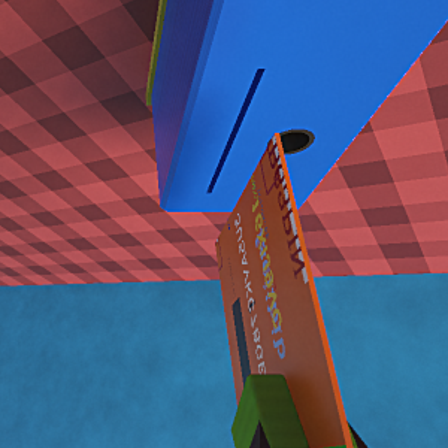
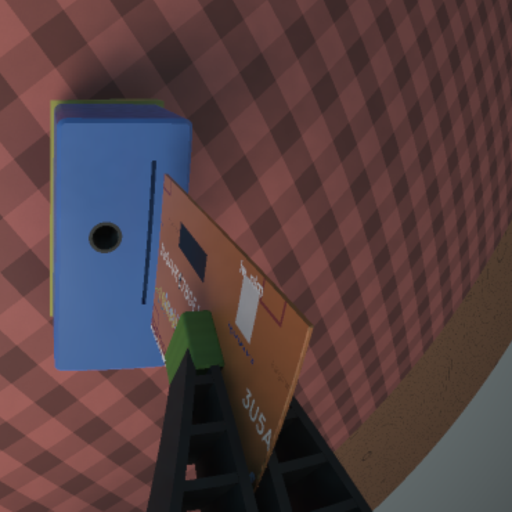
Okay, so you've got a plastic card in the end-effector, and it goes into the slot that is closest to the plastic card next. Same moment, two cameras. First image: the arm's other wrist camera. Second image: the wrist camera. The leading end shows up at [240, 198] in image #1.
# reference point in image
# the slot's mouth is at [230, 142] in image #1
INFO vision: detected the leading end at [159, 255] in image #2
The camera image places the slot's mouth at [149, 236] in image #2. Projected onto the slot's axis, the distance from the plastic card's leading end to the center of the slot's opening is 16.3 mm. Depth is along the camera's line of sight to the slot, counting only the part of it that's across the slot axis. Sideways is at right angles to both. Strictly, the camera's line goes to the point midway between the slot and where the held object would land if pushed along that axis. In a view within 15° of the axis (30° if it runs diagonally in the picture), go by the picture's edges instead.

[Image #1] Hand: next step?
It's lined up and straight, so push it straight in.

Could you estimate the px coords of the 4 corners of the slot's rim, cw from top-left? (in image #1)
[256, 70], [264, 70], [211, 192], [206, 192]

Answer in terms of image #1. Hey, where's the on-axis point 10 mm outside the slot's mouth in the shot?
[235, 175]

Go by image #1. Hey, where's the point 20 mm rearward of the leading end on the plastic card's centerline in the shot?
[254, 277]

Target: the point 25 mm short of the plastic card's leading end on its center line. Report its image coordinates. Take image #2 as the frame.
[179, 292]

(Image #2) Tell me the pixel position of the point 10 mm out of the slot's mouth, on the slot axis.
[155, 247]

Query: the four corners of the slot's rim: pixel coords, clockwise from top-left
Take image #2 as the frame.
[151, 162], [156, 162], [145, 302], [141, 302]

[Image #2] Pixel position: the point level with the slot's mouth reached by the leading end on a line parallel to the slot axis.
[148, 236]

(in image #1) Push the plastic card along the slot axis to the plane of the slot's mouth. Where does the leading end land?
[231, 142]
